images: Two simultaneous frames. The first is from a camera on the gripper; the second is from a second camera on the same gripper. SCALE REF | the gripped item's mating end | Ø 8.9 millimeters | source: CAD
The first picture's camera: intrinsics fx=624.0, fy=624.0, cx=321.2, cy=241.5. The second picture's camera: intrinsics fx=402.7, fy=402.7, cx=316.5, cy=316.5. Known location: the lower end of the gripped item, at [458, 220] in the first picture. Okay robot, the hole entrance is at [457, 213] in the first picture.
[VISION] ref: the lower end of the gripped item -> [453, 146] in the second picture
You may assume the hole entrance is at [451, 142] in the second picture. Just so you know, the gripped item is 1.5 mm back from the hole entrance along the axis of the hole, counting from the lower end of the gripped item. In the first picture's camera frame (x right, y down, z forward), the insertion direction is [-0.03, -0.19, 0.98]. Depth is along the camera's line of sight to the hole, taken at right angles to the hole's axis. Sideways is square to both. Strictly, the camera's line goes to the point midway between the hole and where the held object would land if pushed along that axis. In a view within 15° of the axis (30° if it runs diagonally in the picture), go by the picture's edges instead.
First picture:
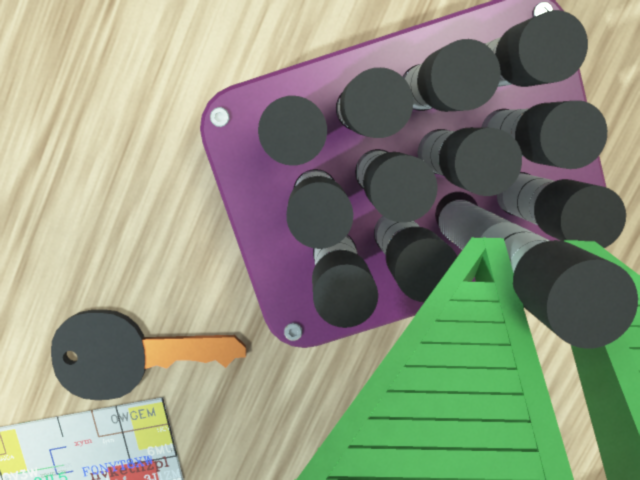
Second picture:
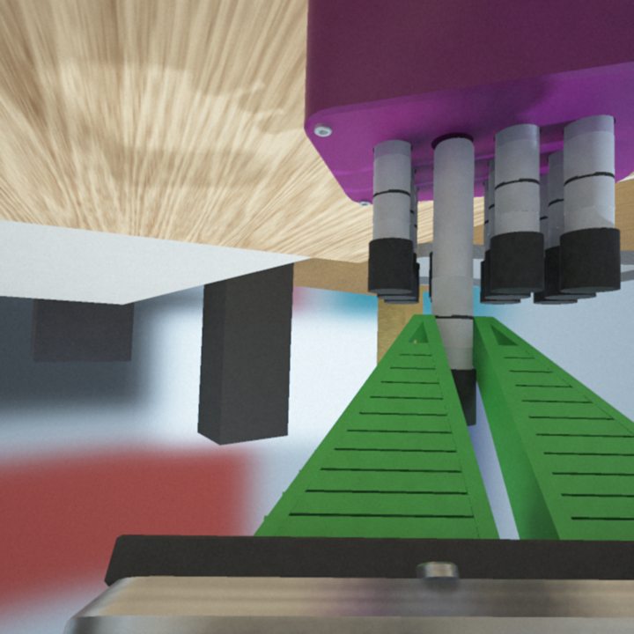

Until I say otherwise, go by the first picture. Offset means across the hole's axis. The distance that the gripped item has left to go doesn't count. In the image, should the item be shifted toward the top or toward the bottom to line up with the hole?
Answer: Toward the top
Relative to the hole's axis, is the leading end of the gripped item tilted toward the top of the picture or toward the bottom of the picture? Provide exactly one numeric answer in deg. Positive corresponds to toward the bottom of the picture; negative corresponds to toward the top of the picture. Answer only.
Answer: 0
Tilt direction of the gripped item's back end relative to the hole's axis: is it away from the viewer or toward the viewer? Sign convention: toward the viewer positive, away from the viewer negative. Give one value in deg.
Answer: 0
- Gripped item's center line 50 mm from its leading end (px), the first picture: [547, 276]
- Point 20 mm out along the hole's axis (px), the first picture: [483, 228]
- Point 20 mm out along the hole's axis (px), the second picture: [450, 225]
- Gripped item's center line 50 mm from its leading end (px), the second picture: [451, 360]
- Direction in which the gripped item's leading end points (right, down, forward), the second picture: [0.03, -1.00, 0.06]
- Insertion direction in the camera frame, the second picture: [0.03, -1.00, 0.06]
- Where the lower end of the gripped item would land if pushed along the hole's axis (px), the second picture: [453, 140]
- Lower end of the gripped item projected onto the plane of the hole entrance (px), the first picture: [456, 218]
